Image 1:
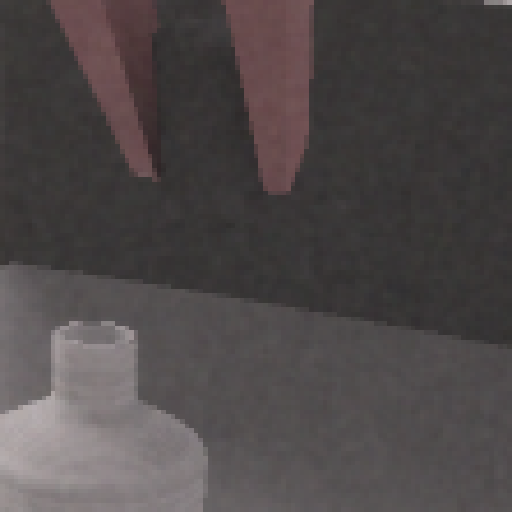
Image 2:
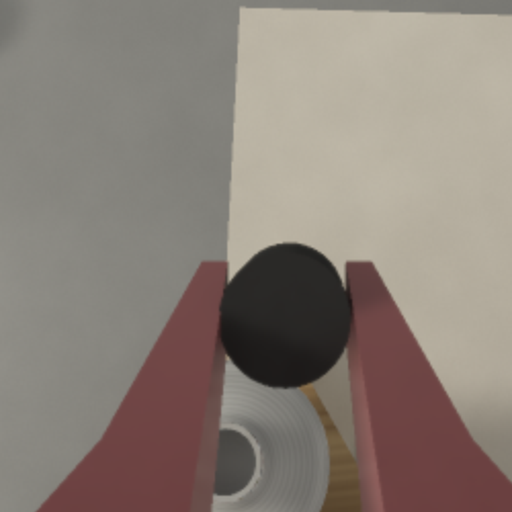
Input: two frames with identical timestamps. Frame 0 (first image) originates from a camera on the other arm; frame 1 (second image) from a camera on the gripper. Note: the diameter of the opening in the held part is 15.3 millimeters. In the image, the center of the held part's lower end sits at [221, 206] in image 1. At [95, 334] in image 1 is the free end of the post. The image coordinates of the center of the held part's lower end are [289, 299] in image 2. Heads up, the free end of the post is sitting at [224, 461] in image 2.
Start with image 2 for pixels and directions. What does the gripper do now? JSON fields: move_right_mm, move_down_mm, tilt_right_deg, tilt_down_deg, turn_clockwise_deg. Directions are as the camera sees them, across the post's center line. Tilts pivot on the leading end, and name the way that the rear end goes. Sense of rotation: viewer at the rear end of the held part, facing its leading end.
{"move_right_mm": -11.5, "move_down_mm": 25.6, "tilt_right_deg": 1, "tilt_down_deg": -14, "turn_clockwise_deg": 0}
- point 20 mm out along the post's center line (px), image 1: [98, 210]
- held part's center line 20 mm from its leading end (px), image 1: [214, 94]
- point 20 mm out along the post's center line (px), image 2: [217, 460]
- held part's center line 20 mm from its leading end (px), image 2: [286, 311]
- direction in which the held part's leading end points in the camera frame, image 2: [0.02, 0.15, 0.99]
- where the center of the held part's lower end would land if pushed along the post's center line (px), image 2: [289, 313]
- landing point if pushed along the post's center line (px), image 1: [216, 307]
